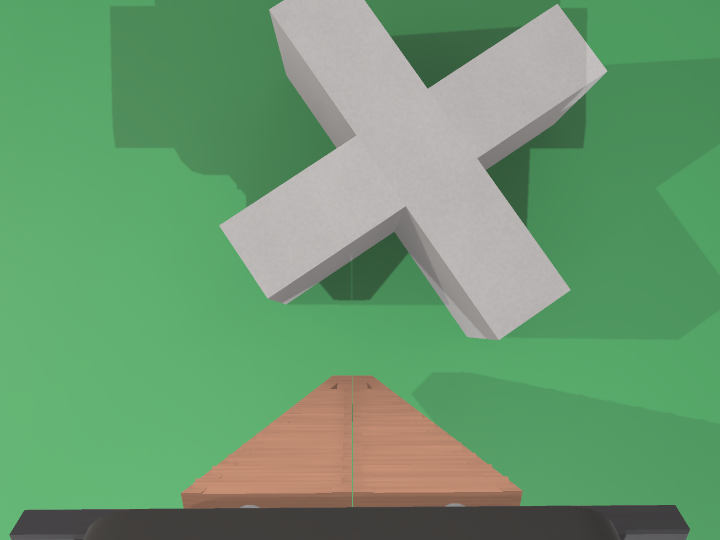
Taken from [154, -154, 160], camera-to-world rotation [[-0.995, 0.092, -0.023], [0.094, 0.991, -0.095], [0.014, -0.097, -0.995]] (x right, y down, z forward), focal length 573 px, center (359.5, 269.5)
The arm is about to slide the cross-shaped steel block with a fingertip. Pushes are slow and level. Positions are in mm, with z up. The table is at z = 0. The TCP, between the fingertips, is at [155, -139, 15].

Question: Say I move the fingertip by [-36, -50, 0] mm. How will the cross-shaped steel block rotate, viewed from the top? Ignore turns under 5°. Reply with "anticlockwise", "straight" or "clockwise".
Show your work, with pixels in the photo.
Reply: The push goes from [352, 386] to [472, 177].
In the photo, it goes mostly up.
The center of mass is at [409, 168].
The push's line passes right of the center of mass.
Pushing up, right of the center of mass, turns it counterclockwise.
Answer: anticlockwise
